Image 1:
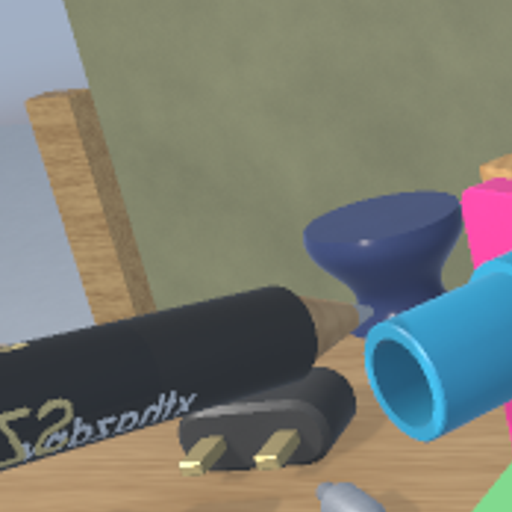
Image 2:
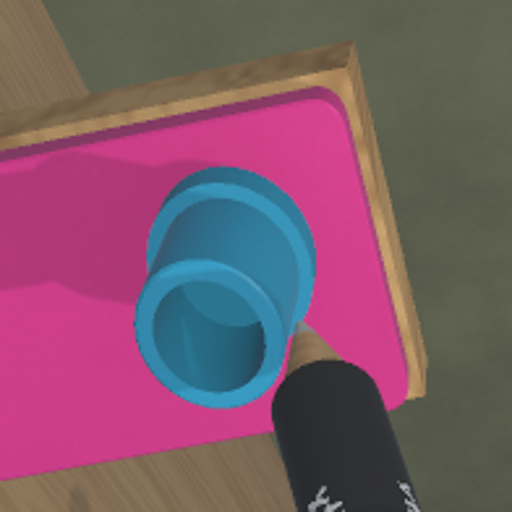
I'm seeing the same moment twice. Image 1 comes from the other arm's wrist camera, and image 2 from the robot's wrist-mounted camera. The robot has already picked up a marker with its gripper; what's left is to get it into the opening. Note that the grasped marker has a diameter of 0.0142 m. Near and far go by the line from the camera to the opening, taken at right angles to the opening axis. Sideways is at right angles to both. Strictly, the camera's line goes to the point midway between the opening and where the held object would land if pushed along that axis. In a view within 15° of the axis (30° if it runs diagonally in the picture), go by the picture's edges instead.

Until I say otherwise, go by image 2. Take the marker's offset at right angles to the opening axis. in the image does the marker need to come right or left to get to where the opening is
left
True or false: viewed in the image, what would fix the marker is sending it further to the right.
False
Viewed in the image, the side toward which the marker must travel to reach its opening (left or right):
Left
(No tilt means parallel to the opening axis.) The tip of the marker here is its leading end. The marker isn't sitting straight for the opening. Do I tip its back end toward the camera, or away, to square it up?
Toward
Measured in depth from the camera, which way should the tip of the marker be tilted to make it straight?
Away from the camera
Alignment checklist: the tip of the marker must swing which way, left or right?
right
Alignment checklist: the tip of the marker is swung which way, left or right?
left
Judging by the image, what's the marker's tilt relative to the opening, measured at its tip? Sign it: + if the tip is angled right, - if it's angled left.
-17°
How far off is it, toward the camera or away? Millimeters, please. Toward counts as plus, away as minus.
+7.3 mm
